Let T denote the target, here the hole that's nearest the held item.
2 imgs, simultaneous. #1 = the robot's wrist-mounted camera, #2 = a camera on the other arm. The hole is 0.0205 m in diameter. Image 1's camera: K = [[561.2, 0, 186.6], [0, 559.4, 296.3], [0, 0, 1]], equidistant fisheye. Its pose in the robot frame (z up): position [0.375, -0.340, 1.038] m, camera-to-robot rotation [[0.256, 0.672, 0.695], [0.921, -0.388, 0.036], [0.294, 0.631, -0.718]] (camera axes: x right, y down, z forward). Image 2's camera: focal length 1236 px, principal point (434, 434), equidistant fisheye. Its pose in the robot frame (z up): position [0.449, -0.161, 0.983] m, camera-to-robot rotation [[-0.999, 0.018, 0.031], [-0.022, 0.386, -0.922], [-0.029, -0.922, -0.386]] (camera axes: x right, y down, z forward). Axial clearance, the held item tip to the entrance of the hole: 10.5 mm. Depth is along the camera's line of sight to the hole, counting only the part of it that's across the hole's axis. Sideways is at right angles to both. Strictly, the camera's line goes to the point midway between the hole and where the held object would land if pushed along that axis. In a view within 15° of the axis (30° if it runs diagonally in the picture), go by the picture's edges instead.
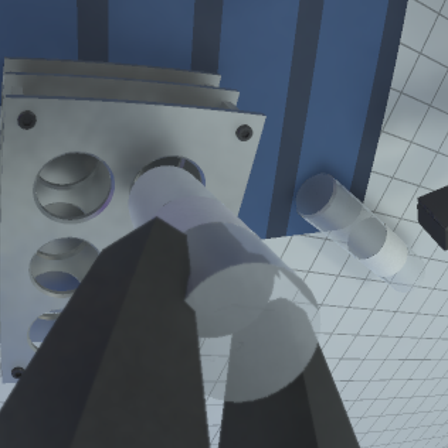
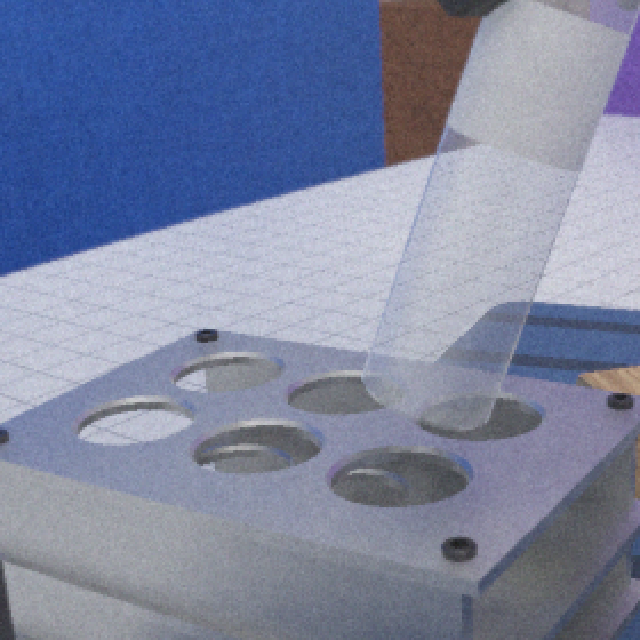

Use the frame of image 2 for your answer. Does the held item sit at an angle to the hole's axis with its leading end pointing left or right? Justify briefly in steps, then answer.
Leading end at (423, 402)
50 mm back along its center line: (539, 76)
If it were straight, that would be at (412, 57)
The difference has a component of 126.9 px right
At about 7.37 px/mm, that's 126.9 / 7.37 = 17.2 mm
Its tail end leans asin(17.2 / 50) = 20° that way, so its leading end points left
So: left
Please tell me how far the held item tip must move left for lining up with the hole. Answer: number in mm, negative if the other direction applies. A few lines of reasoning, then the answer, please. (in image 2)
Leading end at (423, 402), hole at (399, 474)
Gap along the axis ≈ 10.5 mm
Pushed straight in, it lands at (425, 467)
Its miss has a component of 26.5 px right
Scale that way ≈ 6.72 px/mm
Offset = 26.5 / 6.72 = 3.9 mm
So: 3.9
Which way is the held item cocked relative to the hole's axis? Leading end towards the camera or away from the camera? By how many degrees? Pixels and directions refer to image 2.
0°
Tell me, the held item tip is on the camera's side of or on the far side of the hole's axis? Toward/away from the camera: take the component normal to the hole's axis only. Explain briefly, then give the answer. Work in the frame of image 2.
Image 2: leading end at (423, 402), hole at (399, 474)
Image 1: leading end at (165, 202), hole at (168, 191)
Let g be the gap along the axis, d the offset away from image 2's camera, and s the offset to the right in image 2
s ≈ 3.9 mm
In image 2 it looks 10.4 mm out along the axis: 0.91 g + 0.41 d = 10.4
In image 1 it looks -1.9 mm across the axis (right is positive): -1.0 d + 0.09 s = -1.9
Solving: g = 10.4 mm, d = 2.3 mm
So: far side
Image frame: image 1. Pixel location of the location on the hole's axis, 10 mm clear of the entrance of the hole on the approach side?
(178, 209)
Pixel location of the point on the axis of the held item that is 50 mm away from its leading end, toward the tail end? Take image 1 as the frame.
(203, 263)
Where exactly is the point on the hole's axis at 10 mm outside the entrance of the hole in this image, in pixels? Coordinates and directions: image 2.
(396, 411)
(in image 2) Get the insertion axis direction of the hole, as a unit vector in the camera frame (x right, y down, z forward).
[0.03, 0.92, 0.39]
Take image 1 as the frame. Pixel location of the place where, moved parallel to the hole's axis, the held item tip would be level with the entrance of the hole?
(155, 183)
